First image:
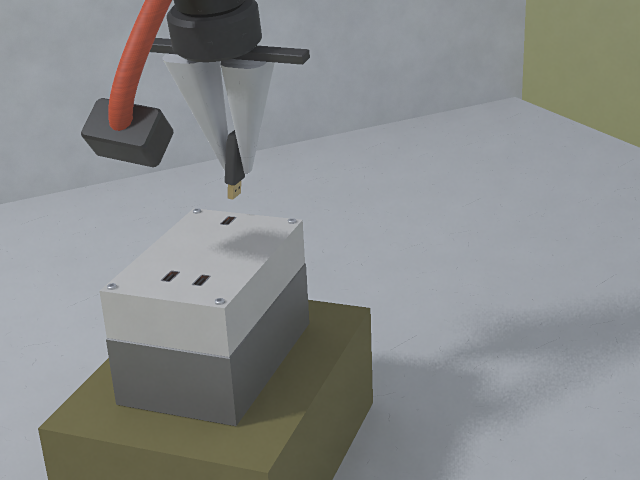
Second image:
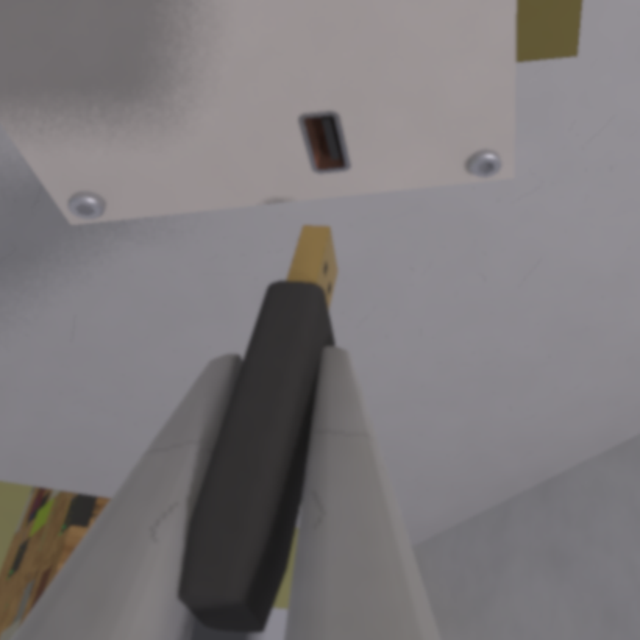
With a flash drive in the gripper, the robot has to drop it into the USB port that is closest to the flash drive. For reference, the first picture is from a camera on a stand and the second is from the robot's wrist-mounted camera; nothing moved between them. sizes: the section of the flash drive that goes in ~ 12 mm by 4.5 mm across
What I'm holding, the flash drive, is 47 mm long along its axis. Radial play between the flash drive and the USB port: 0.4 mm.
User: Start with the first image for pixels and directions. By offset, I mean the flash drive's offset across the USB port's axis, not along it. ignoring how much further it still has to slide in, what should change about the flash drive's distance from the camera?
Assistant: make it closer
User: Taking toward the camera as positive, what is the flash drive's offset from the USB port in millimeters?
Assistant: -8.0 mm
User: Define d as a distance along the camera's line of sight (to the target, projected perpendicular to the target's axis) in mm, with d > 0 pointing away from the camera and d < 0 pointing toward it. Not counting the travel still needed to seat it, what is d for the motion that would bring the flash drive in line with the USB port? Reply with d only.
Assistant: -8.0
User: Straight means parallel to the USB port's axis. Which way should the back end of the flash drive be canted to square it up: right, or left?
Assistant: It should be canted left.
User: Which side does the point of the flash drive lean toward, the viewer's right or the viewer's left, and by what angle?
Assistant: The viewer's left, 7°
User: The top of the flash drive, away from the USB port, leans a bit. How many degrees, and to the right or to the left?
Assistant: 7° to the right
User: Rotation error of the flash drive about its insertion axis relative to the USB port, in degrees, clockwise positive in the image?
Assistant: +4
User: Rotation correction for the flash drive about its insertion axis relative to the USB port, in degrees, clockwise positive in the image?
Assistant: -4
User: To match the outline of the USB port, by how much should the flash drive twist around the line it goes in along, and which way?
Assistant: Anticlockwise, 4°.
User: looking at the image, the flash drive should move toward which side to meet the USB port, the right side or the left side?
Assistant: the left side
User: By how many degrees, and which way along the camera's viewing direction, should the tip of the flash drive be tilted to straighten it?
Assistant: 5° toward the camera
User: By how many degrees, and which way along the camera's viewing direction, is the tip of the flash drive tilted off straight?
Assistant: 5° away from the camera
